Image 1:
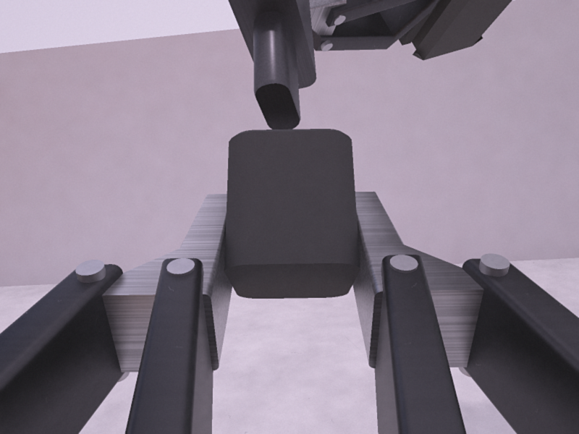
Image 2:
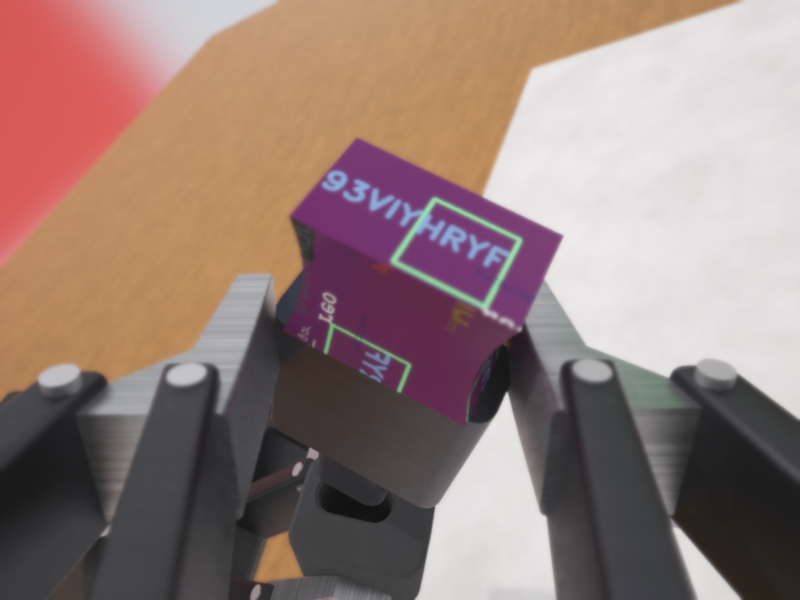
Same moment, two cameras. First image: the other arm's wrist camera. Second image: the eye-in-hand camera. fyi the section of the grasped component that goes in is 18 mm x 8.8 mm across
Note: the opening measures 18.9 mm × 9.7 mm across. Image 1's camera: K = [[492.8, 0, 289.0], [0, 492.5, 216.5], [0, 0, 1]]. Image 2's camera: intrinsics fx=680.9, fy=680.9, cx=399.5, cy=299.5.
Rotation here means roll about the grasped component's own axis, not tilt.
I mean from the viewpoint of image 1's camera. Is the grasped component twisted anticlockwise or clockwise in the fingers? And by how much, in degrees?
27° anticlockwise
